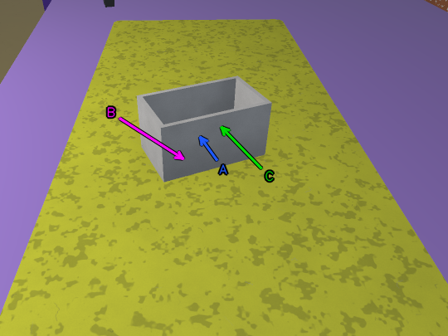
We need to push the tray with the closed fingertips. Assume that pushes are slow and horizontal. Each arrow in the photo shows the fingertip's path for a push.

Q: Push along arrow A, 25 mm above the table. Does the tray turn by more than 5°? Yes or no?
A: Yes
